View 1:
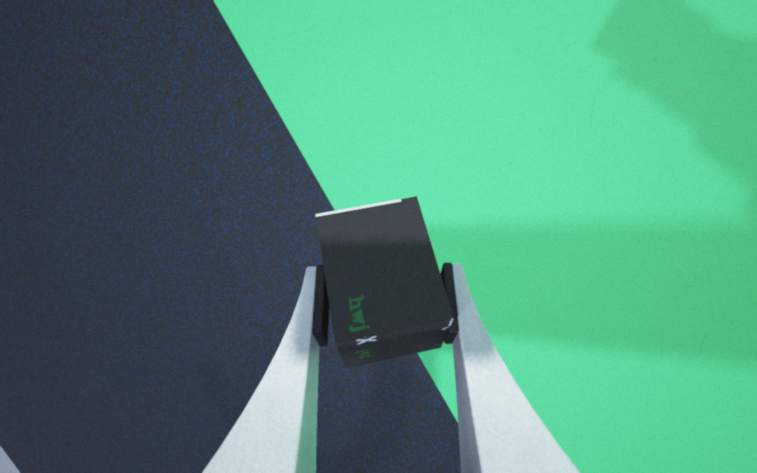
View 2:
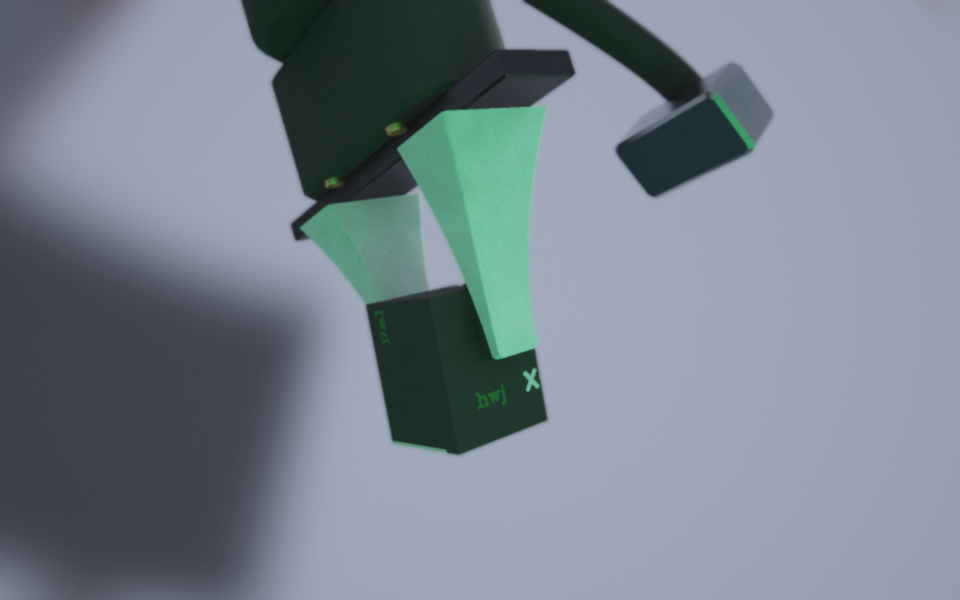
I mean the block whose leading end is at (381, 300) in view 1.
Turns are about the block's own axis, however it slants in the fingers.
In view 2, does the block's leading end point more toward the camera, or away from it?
toward
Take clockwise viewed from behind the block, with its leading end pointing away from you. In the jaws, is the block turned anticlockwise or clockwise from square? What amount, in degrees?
anticlockwise, 11°
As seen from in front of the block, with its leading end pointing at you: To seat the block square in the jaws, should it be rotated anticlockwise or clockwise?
anticlockwise
